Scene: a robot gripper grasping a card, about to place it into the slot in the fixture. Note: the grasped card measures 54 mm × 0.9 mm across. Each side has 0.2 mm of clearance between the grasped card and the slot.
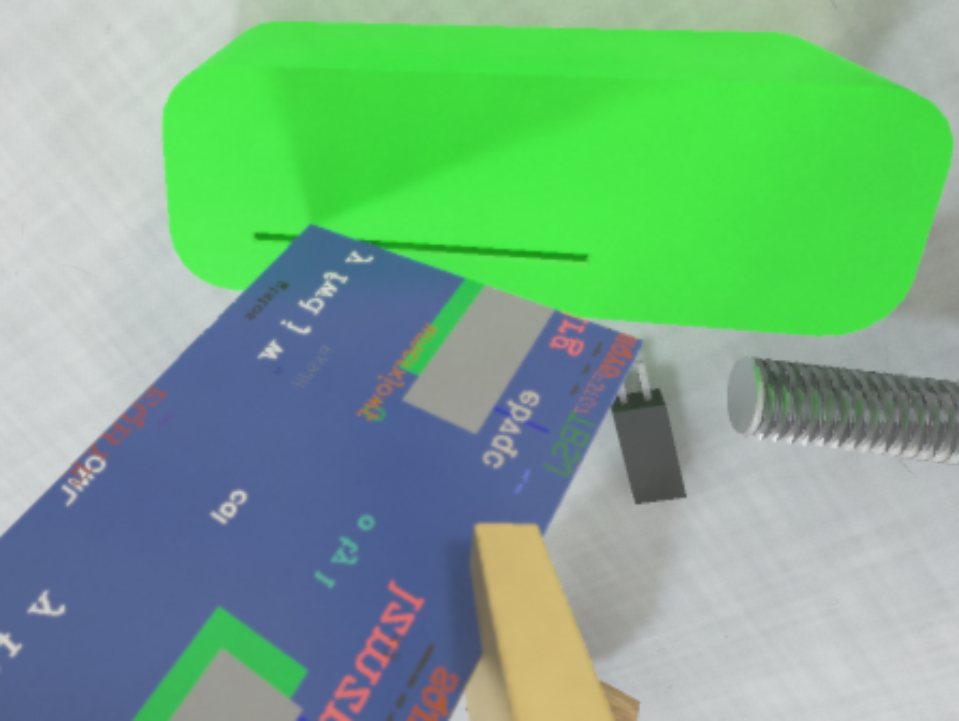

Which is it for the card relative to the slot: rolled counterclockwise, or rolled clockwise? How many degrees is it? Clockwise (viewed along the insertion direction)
1° counterclockwise
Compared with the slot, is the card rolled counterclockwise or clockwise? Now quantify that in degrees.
1° counterclockwise
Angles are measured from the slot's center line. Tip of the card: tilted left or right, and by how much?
Right by 27°
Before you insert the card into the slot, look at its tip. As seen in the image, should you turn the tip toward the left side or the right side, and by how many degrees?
The left side, 27 degrees
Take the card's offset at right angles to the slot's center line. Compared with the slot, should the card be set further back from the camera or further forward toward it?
Further back
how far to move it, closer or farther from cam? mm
farther, 1.6 mm
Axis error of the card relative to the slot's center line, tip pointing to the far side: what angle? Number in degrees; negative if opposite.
-20
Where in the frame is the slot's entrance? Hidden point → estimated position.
(415, 247)
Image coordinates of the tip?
(457, 276)
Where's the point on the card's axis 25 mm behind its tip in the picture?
(367, 394)
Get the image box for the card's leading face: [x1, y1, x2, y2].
[318, 225, 633, 340]
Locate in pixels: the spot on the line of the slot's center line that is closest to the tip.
(411, 282)
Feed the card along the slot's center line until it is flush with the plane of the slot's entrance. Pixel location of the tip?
(457, 241)
